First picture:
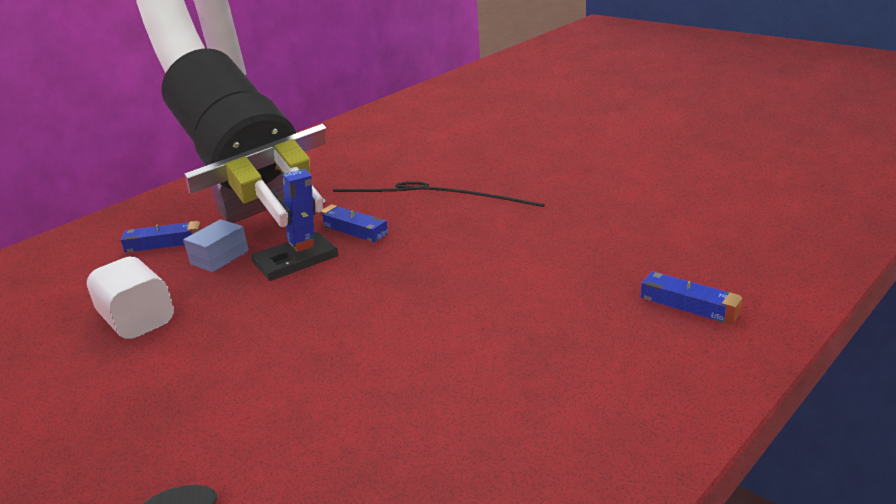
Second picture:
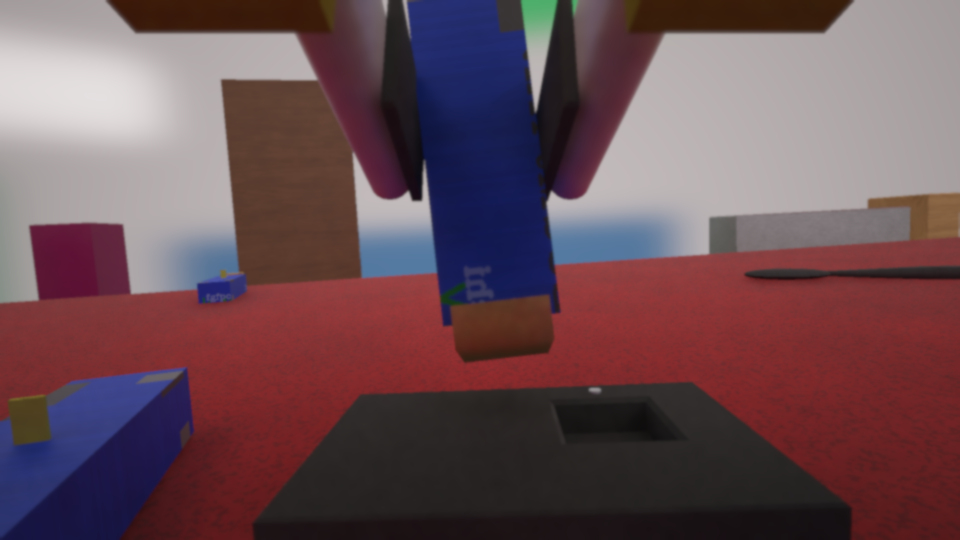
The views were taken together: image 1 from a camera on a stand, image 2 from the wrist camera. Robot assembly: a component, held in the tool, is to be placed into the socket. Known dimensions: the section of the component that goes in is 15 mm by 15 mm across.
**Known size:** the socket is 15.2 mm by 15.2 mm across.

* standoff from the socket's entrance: 0.009 m
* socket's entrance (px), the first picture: x=282, y=258
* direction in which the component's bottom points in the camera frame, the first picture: [-0.06, 0.83, 0.56]

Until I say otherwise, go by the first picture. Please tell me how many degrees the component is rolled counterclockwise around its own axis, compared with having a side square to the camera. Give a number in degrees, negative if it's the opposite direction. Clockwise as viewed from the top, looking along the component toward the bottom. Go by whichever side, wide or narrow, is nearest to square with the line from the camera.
24.4
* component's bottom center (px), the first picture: x=301, y=246

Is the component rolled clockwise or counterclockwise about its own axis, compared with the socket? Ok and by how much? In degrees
1.7° counterclockwise
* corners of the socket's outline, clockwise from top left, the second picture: x=553, y=400, x=645, y=397, x=681, y=437, x=566, y=441

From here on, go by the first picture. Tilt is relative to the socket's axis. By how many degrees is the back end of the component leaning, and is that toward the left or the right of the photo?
6.3°, toward the right.

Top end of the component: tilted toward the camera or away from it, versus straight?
Toward

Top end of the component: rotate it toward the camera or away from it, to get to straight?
Away
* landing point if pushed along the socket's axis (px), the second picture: x=507, y=403
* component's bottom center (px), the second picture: x=505, y=353
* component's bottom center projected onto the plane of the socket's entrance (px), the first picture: x=302, y=255
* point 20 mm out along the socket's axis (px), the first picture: x=277, y=236
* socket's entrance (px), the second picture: x=610, y=417
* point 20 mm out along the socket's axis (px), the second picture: x=606, y=285
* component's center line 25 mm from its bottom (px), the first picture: x=299, y=219
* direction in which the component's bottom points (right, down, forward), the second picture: [0.12, 0.99, -0.06]
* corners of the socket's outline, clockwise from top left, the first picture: x=269, y=257, x=287, y=251, x=294, y=258, x=277, y=264
